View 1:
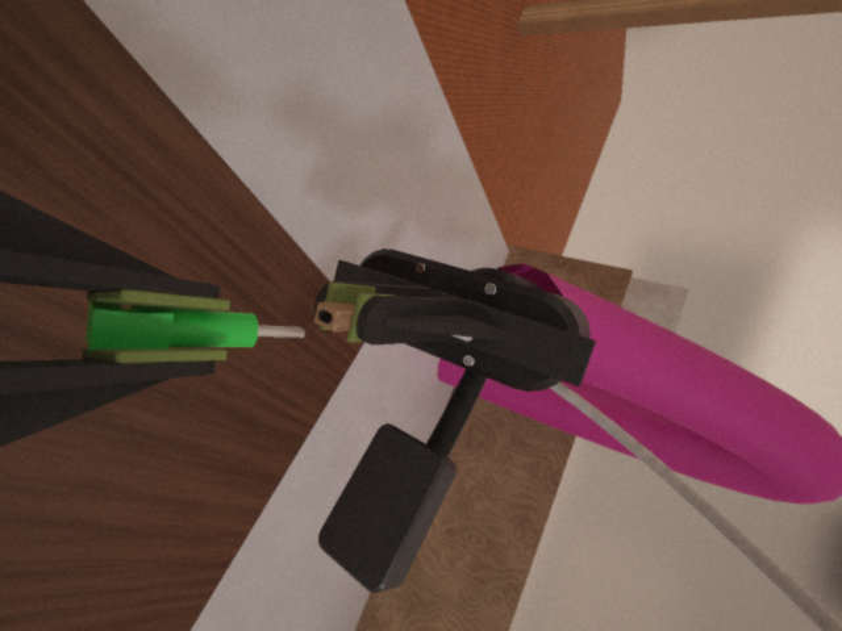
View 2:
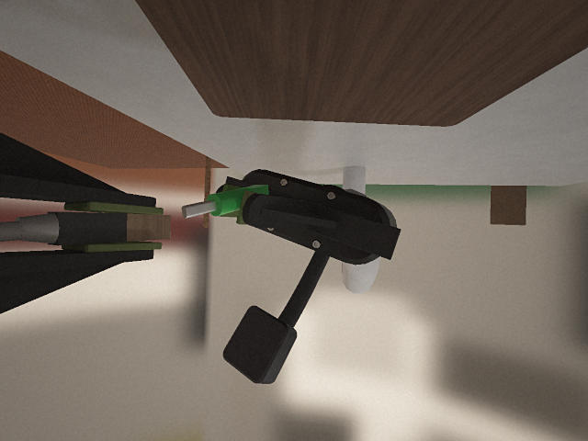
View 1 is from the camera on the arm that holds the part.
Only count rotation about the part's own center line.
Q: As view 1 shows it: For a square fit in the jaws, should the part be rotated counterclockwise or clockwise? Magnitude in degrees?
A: Counterclockwise, 14 degrees
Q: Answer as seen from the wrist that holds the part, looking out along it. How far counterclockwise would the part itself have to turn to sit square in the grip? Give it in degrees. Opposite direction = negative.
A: 14
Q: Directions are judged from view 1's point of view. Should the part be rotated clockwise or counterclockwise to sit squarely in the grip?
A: Counterclockwise
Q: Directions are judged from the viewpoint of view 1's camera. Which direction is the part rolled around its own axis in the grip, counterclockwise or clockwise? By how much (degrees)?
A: Clockwise, 14 degrees
